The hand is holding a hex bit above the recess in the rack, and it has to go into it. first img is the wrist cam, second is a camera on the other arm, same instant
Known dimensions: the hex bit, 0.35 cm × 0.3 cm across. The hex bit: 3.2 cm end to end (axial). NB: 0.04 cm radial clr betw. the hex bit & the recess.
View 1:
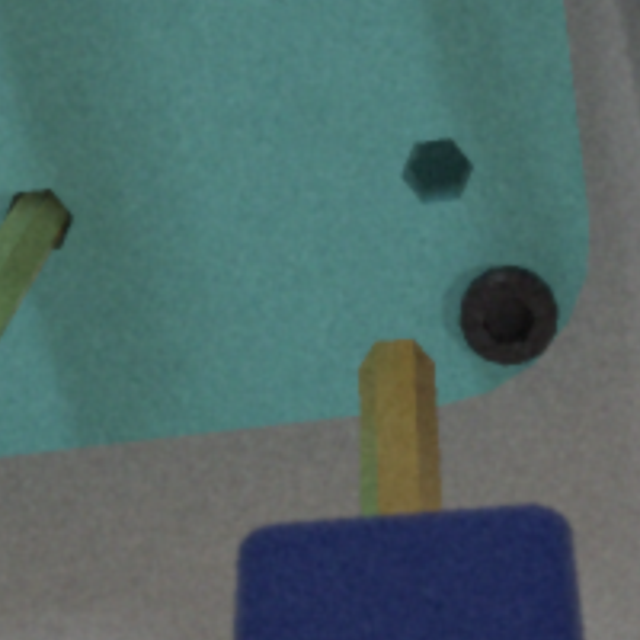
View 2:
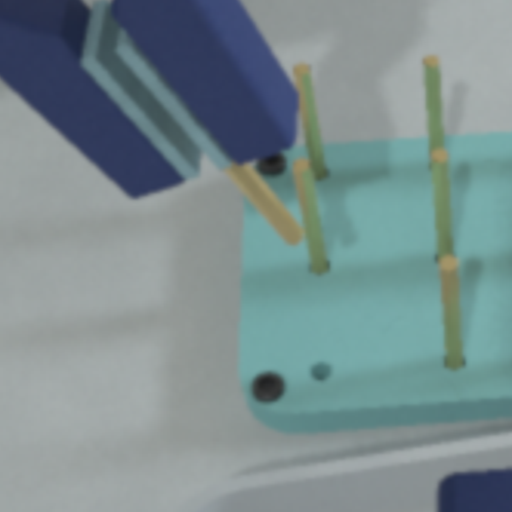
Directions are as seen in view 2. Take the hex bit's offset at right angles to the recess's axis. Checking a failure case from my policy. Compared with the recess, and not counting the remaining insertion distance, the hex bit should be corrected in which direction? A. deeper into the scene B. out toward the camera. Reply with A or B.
B
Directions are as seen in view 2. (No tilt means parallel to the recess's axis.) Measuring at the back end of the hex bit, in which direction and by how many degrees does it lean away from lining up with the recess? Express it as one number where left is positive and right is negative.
+21°
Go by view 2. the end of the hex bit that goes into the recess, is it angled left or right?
right
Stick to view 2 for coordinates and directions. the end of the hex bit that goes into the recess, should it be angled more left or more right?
left
